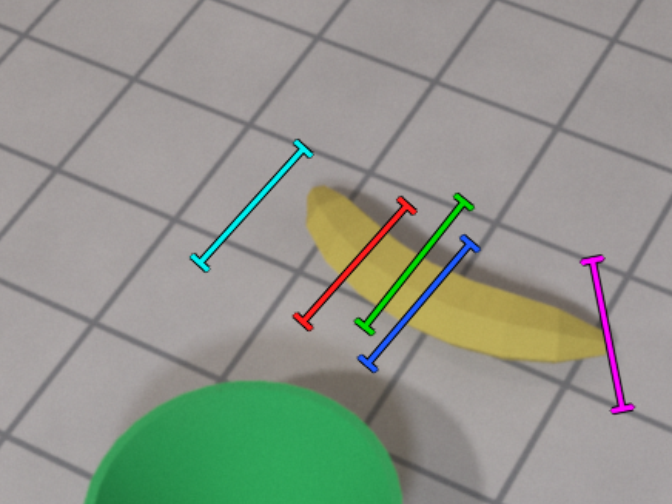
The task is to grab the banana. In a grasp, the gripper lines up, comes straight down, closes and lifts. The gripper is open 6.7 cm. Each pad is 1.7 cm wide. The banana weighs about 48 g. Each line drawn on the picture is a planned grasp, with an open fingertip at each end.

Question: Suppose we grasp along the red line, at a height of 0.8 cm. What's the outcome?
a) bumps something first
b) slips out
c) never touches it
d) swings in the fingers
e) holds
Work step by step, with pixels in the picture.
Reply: Open fingertips: [303, 321] and [406, 205]
Way in: clear.
The fingers overlap it by 1.6 cm from their tips.
Width at the pads: 3.1 cm
Once gripped, the pads press on it head-on.
Weight: about 48 g
Center of mass: [429, 287], 3.2 cm horizontally from the middle of where it's gripped
The pads can hold that.
Answer: e
